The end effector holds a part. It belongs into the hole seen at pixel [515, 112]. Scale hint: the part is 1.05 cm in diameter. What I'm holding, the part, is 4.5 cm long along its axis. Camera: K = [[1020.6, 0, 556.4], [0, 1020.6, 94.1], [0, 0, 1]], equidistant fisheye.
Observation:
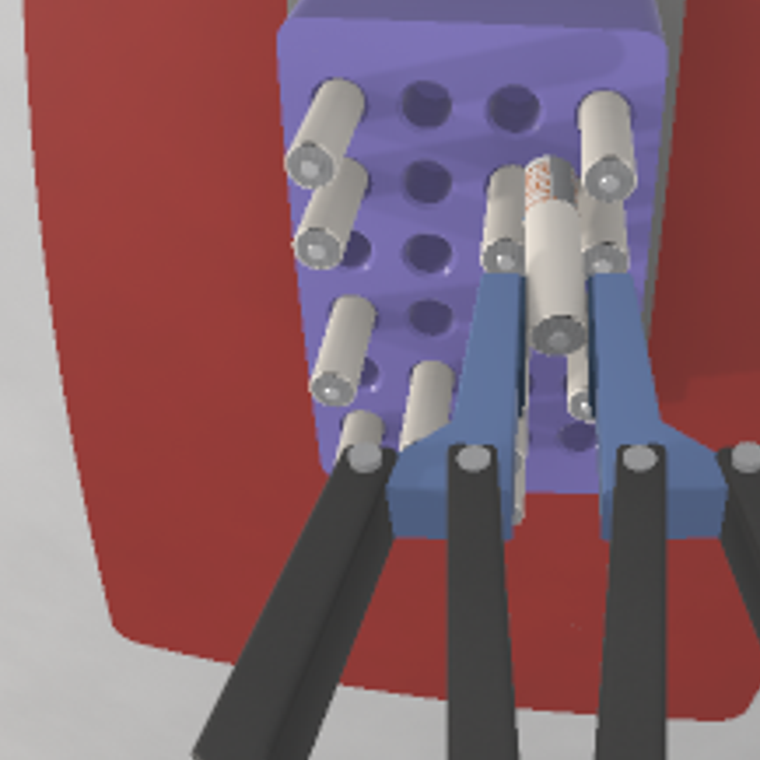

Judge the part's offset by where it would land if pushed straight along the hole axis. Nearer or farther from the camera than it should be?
farther
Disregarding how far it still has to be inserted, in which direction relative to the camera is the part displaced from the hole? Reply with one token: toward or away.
away
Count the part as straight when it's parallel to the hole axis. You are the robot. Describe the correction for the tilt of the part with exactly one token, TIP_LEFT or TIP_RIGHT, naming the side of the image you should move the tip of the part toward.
TIP_RIGHT
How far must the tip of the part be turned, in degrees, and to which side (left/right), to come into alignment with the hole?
3 degrees, right
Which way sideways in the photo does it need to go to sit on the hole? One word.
left
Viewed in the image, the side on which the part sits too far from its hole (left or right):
Right
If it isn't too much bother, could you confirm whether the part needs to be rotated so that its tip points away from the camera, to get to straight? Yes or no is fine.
Yes
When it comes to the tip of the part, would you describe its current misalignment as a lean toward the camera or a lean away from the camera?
Toward
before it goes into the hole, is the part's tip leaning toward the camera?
yes
